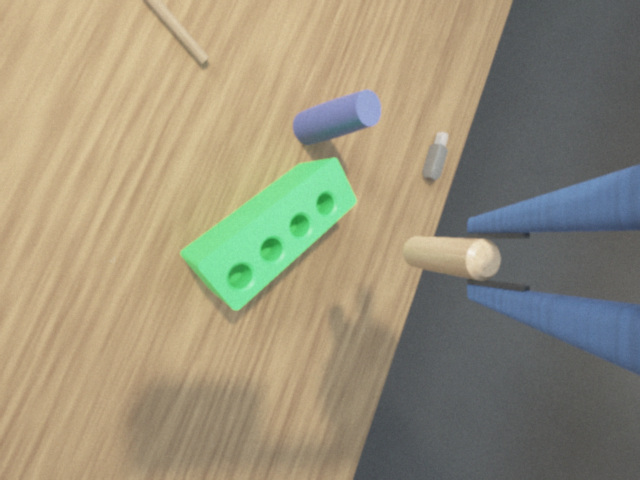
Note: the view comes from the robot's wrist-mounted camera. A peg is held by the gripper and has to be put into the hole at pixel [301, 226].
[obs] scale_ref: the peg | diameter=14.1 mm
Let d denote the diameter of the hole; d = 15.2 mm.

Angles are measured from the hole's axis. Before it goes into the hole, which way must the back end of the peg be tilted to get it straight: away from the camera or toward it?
The back end must be tilted 20° away from the camera.
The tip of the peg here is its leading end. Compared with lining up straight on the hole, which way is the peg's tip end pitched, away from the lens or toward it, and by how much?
Away from the lens, 20°
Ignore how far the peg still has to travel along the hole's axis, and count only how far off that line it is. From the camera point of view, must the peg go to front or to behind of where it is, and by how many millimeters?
To front, 11 mm
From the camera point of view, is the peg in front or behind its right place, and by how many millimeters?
Behind, 11 mm
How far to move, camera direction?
11 mm toward the camera.
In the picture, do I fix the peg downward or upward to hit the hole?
Fix it upward in the picture.
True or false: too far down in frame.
True
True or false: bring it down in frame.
False
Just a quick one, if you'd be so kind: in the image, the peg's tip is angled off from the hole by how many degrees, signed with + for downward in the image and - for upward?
+2°
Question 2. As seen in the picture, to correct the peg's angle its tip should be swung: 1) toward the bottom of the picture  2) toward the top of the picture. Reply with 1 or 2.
2
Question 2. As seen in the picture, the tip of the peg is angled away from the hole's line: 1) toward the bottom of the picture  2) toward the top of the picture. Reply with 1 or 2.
1
